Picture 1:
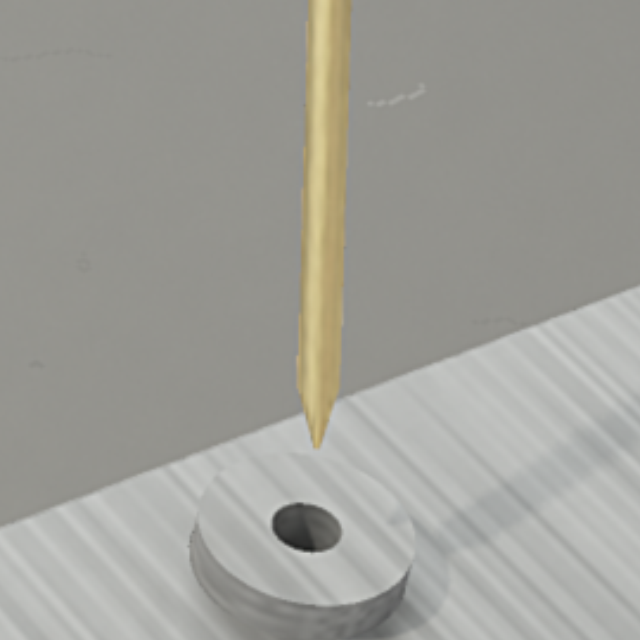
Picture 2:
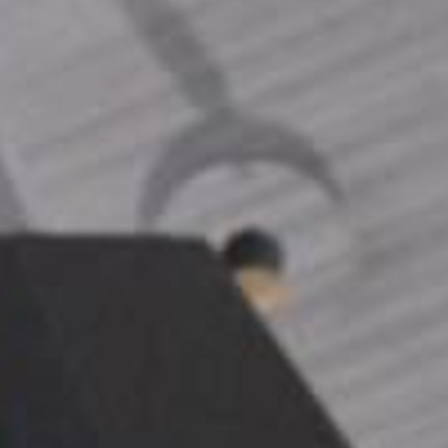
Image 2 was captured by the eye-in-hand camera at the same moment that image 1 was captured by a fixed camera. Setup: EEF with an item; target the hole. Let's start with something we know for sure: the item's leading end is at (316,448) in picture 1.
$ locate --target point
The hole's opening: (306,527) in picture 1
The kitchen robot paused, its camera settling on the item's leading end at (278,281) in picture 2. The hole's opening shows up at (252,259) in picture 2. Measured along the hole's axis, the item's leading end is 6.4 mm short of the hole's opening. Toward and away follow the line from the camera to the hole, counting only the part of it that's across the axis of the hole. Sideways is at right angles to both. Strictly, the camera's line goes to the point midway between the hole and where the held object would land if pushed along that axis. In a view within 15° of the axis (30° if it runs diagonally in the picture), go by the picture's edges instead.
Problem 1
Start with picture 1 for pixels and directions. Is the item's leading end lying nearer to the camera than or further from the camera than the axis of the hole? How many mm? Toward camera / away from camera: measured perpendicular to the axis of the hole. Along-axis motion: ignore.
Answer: 0 mm
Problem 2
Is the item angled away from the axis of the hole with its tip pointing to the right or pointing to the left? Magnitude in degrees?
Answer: 12° right
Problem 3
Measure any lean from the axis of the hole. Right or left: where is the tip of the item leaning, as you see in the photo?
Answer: right
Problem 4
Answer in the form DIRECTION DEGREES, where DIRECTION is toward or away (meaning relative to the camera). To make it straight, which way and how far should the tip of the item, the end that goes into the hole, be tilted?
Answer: away 33
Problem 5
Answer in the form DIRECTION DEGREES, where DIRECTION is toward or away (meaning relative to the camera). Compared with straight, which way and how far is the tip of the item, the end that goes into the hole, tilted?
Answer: toward 33
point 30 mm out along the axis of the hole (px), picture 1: (403,146)
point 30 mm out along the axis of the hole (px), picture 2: (420,337)
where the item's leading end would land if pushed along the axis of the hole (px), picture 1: (297,524)
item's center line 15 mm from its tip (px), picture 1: (324,200)
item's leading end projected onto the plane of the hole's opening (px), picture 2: (247,266)
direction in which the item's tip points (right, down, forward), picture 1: [0.00, 0.98, 0.18]
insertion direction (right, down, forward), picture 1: [-0.06, 0.71, 0.70]
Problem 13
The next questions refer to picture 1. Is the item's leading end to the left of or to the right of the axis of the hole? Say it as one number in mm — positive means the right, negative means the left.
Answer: -1
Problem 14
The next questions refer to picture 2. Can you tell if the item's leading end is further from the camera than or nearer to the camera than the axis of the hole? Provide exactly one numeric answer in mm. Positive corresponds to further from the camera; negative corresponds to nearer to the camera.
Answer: 0
